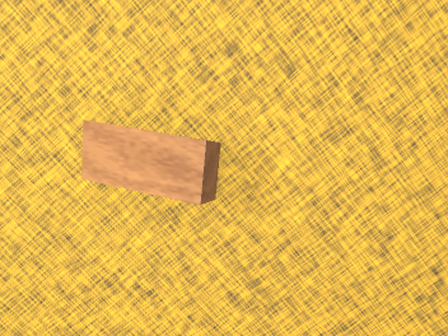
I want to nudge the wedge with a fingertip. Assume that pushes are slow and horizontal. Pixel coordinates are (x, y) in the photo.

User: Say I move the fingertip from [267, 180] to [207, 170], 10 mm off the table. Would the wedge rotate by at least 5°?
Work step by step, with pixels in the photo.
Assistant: In the photo, it goes mostly left.
The center of mass is at [164, 164].
The push's line passes through the center of mass.
Pushing left, through the center of mass, slides it with almost no turn.
Answer: No
